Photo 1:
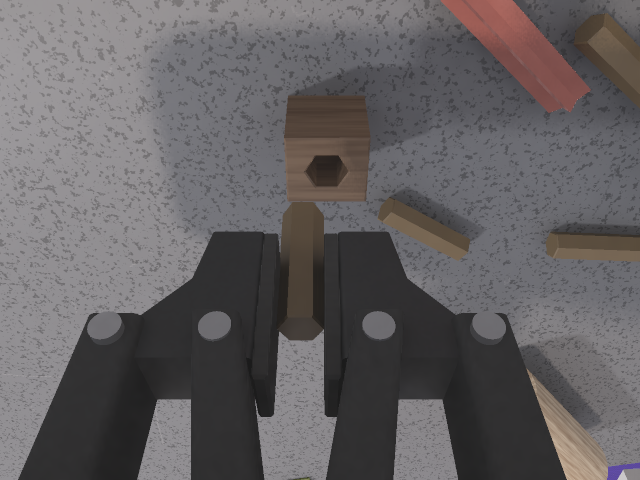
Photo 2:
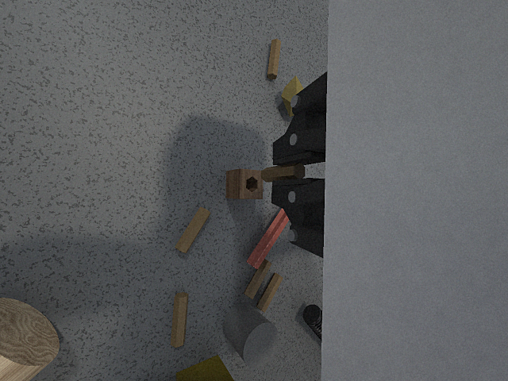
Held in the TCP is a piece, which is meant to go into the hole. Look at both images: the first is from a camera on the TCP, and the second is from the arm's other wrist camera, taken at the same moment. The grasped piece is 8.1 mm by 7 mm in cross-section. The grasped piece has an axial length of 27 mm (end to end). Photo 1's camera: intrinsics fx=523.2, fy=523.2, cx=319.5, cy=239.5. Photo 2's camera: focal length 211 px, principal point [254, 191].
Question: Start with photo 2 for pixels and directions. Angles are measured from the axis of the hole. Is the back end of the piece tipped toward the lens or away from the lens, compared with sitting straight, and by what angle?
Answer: Toward the lens, 3.9°
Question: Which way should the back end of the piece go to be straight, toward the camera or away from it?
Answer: Away from the camera, by 3.9°.
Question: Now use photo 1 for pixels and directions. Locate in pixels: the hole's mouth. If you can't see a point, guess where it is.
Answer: [327, 172]
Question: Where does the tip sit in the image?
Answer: [303, 214]
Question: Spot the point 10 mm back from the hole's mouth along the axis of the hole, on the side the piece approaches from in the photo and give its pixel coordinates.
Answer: [327, 200]
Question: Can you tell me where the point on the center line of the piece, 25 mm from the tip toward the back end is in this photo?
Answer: [300, 318]
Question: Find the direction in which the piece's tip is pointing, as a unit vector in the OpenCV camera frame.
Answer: [-0.01, -0.72, 0.70]
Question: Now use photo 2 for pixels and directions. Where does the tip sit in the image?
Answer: [266, 174]
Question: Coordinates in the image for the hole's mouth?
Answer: [252, 184]
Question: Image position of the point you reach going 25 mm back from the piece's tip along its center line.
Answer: [296, 171]
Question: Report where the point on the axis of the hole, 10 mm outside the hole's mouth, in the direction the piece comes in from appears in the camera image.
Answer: [261, 184]
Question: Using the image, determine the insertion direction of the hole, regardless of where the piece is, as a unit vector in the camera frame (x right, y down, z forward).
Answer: [-0.55, -0.01, 0.84]
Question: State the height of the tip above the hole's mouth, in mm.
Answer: 14.2 mm
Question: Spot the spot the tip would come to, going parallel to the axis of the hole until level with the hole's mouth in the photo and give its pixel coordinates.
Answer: [252, 176]
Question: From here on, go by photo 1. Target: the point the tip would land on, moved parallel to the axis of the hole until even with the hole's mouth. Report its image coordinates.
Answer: [304, 172]
